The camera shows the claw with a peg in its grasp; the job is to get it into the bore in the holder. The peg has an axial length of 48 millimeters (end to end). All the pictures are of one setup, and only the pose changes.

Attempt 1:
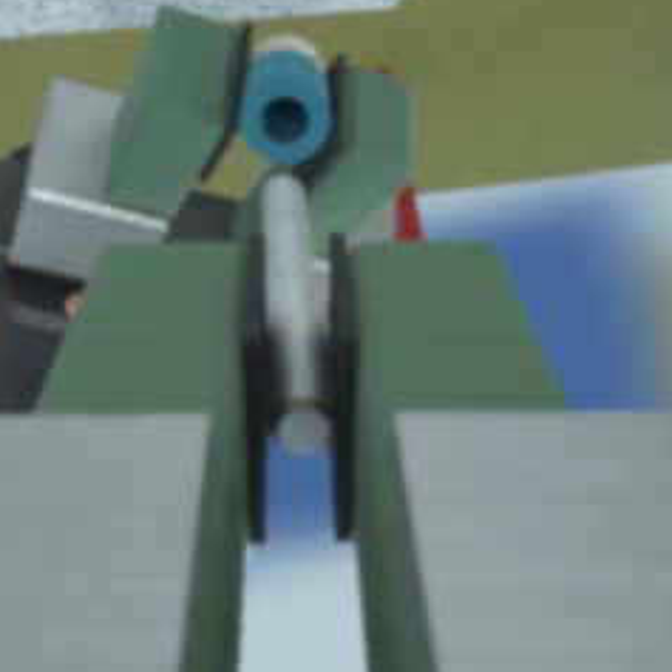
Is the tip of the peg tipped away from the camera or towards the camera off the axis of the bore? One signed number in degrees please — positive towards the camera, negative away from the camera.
-1
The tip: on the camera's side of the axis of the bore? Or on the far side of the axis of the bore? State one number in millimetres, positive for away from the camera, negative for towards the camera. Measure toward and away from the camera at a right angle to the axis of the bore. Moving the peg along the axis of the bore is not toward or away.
3

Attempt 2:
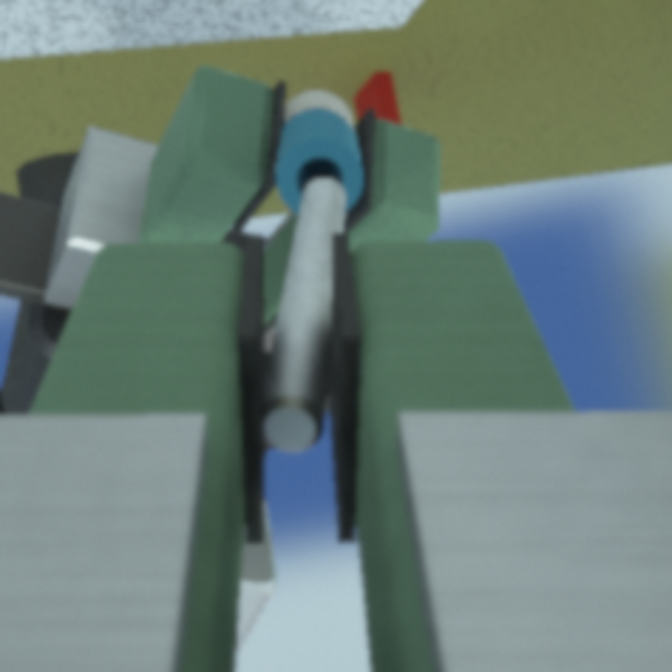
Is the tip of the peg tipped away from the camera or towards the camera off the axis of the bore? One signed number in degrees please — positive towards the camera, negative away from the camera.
-2
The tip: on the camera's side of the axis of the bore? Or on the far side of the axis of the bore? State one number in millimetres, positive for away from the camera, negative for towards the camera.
-5

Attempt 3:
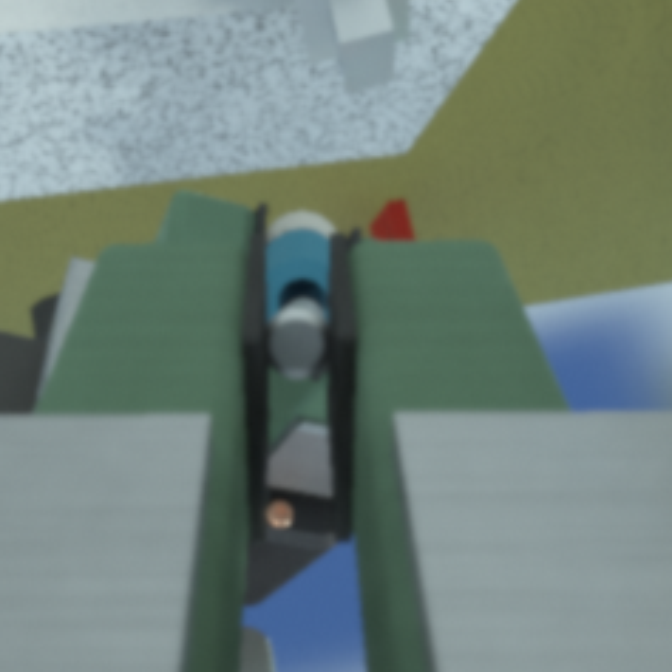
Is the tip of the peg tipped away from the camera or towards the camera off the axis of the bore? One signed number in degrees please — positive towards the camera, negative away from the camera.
-19
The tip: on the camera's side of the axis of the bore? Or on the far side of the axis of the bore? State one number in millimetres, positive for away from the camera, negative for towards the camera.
-1

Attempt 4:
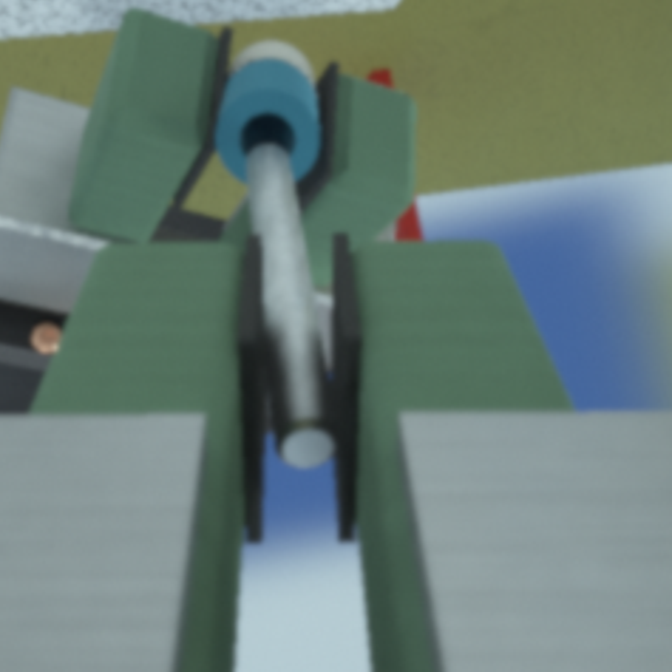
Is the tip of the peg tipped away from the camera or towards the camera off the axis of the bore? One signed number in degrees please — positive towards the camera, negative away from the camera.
6
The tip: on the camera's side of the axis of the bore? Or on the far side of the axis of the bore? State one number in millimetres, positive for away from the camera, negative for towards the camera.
2

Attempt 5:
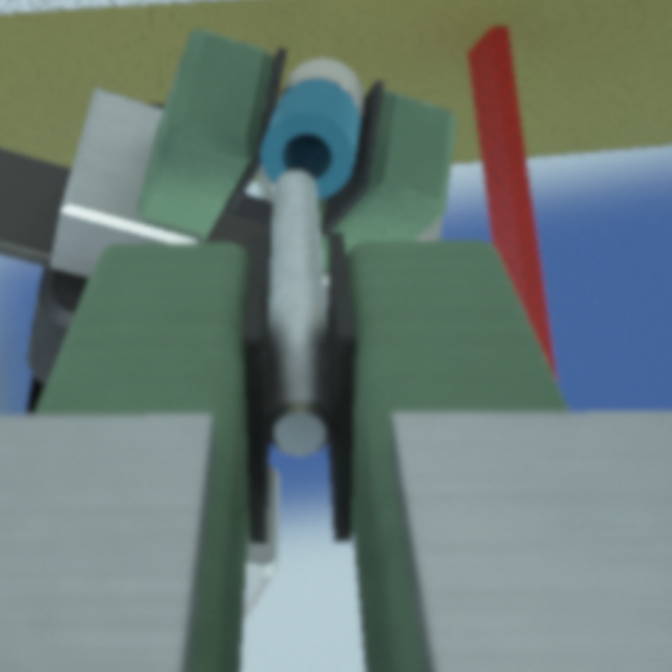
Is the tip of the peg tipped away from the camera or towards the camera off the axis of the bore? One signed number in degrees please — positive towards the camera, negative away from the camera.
-4
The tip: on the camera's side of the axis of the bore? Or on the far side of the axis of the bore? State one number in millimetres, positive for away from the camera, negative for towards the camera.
-1

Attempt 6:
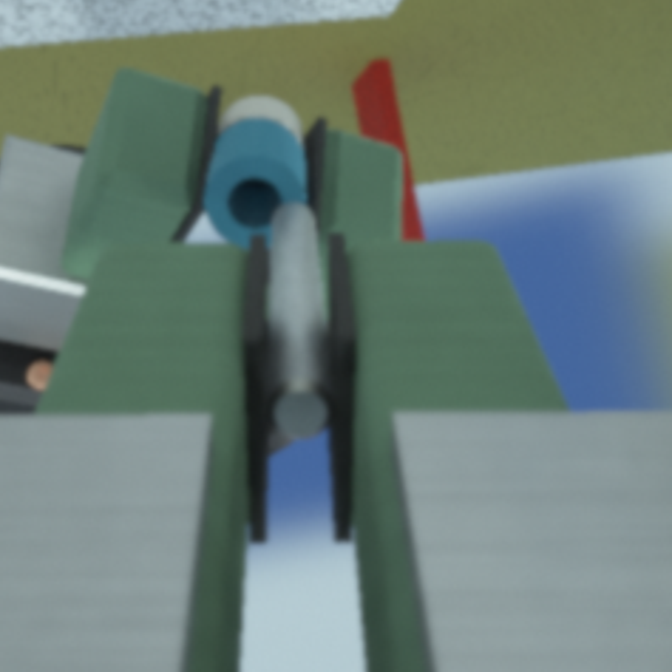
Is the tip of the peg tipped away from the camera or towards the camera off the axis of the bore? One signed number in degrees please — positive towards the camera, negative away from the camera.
-8
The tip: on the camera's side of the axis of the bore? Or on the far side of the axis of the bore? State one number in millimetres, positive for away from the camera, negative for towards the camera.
2

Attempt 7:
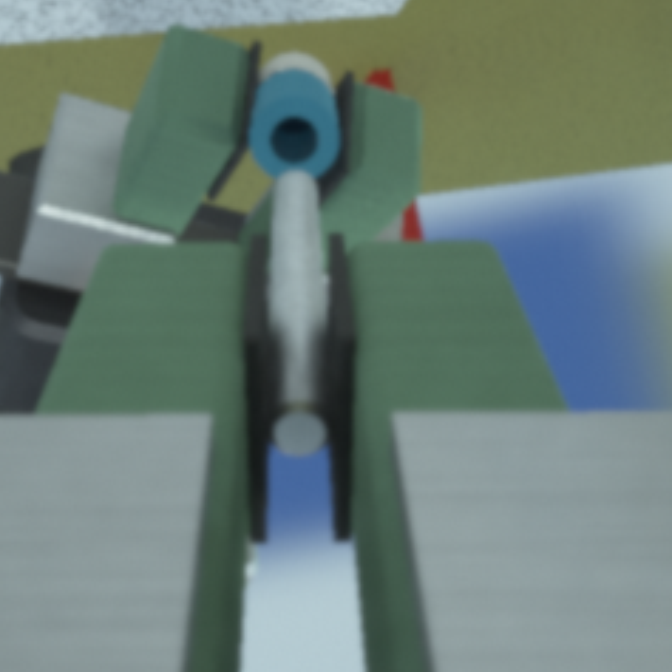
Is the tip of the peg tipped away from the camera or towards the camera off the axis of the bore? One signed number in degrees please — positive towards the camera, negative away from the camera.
0
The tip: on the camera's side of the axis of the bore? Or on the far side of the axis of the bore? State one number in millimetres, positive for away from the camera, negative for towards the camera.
0
